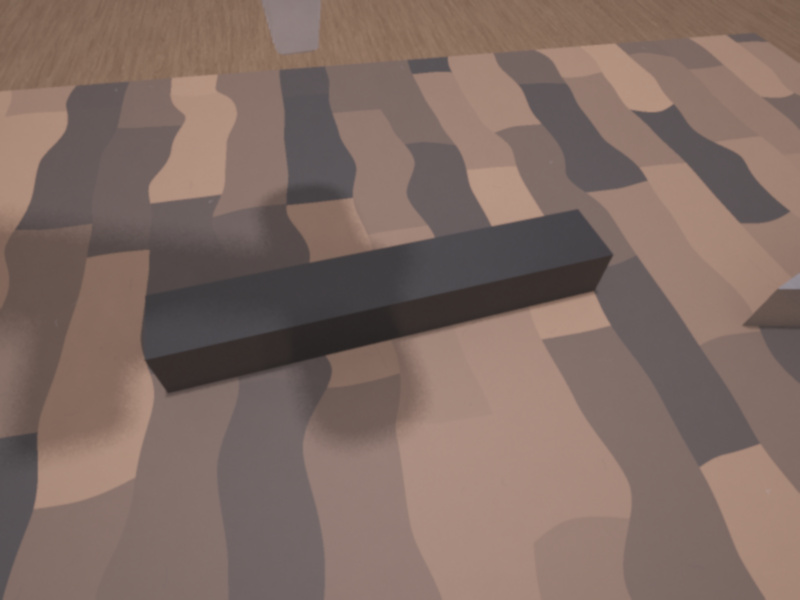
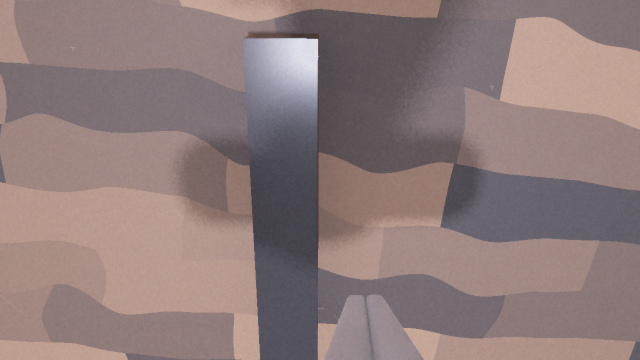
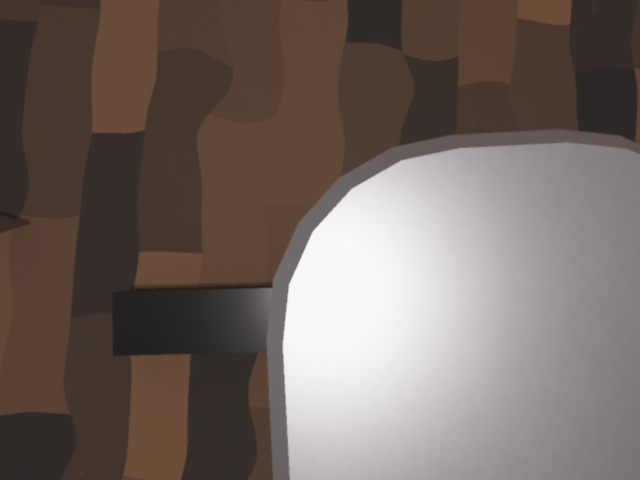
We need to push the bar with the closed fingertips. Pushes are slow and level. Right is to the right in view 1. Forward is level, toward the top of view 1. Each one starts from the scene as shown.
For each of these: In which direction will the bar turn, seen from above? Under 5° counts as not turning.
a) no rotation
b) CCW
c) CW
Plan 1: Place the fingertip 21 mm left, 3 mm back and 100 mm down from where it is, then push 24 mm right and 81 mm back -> b
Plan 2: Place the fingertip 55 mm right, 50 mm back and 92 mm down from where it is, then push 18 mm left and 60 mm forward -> b
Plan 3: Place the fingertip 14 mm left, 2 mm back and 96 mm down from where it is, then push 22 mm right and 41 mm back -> b
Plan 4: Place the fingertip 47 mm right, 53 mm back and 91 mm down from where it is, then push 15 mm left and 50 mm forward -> b
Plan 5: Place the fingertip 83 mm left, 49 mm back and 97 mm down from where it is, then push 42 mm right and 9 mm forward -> a
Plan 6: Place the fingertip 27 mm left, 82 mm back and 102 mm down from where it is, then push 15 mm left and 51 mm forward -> c
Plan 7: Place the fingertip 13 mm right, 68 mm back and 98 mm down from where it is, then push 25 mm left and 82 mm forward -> c
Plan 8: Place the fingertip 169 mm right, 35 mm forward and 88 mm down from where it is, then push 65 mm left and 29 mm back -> a
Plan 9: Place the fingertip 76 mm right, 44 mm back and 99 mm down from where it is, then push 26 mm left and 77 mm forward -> b
